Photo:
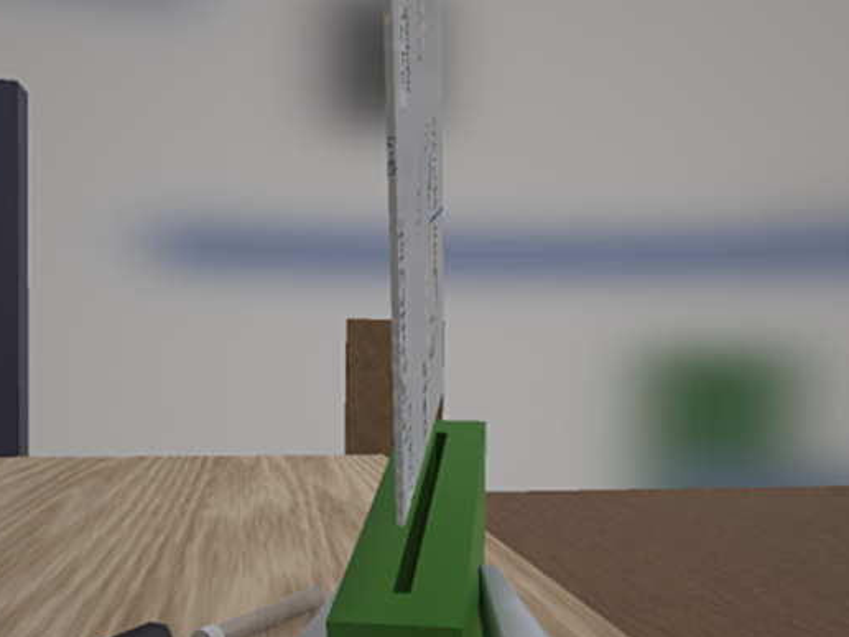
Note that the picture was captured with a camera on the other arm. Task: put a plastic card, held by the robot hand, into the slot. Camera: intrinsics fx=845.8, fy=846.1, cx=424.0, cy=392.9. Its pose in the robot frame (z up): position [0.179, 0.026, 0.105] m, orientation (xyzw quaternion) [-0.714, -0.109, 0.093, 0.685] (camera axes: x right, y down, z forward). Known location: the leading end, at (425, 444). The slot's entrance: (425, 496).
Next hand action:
It's lined up and straight, so push it straight in.

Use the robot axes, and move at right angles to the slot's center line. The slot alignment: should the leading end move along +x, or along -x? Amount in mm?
0 mm

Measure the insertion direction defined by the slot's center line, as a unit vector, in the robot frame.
[-0.05, 0.26, -0.96]

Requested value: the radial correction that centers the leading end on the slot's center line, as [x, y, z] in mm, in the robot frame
[0.0, 0.0, 0.0]

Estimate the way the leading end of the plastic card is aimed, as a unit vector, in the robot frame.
[-0.05, 0.26, -0.96]

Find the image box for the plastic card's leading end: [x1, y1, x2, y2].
[398, 391, 443, 522]

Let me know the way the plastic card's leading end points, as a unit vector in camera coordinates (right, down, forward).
[0.01, 0.95, 0.30]

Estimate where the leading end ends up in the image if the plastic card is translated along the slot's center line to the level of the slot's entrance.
(425, 496)

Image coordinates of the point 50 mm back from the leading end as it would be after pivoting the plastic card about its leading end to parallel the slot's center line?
(420, 83)

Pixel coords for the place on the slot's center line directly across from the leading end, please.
(425, 444)
